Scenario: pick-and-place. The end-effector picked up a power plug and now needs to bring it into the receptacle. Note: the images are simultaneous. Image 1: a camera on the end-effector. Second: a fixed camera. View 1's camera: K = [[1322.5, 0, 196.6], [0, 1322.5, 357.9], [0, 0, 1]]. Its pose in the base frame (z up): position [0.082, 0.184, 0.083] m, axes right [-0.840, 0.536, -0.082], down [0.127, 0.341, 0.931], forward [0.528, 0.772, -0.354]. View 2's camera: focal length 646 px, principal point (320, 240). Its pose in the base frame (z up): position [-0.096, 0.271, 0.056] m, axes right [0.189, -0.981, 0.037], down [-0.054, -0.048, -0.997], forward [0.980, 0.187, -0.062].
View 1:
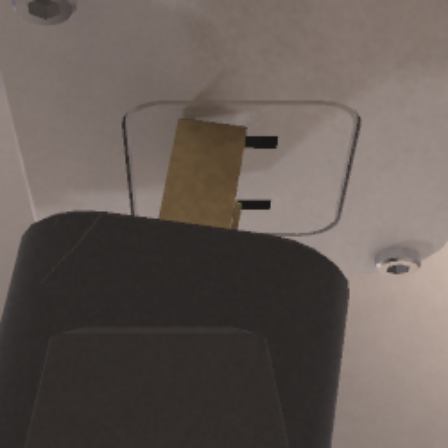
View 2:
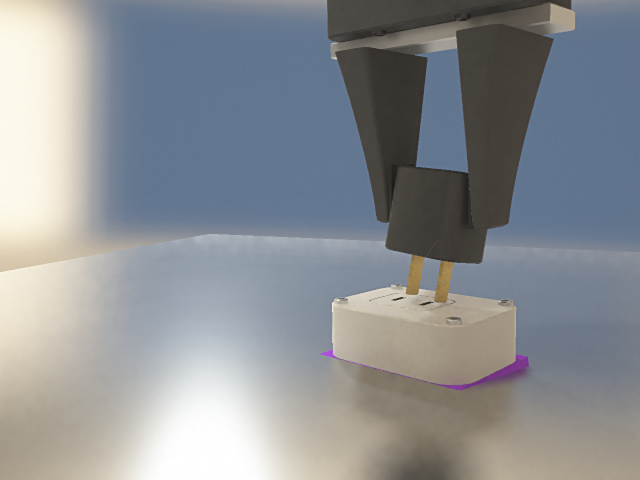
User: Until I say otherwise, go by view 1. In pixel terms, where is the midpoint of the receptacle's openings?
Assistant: (238, 174)

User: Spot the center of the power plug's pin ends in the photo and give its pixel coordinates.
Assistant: (211, 164)

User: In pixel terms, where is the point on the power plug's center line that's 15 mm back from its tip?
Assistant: (187, 300)

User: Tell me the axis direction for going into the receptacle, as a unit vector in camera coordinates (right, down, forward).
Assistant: [0.00, -0.93, 0.36]

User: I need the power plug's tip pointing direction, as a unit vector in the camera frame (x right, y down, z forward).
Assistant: [0.15, -0.89, 0.43]

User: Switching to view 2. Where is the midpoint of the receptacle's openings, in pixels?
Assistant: (412, 301)

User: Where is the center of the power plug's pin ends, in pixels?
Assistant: (425, 298)

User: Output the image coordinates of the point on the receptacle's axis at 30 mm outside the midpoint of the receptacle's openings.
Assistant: (411, 220)

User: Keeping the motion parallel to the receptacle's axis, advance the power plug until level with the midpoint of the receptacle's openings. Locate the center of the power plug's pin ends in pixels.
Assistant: (425, 301)

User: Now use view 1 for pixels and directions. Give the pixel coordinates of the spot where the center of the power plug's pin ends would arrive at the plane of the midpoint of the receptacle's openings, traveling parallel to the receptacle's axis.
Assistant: (211, 153)

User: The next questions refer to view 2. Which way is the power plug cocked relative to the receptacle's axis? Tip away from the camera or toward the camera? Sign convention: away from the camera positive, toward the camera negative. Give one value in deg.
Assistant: -4

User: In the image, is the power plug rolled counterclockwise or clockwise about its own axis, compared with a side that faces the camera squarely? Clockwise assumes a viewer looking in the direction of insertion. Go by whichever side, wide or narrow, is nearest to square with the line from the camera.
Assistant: Clockwise

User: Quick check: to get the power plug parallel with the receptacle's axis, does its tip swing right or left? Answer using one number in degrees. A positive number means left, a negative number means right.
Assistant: -9

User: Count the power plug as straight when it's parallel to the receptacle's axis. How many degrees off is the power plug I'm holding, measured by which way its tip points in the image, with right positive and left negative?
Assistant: -9°
